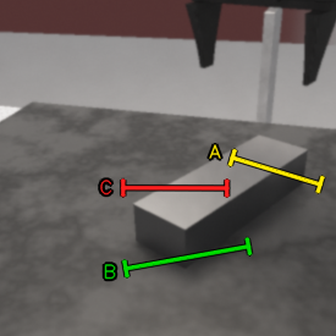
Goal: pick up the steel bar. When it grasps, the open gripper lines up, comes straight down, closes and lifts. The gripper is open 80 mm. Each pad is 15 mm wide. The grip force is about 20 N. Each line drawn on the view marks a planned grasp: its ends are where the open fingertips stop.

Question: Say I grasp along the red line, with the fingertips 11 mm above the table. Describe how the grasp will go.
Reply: A finger hits the steel bar on the way in.
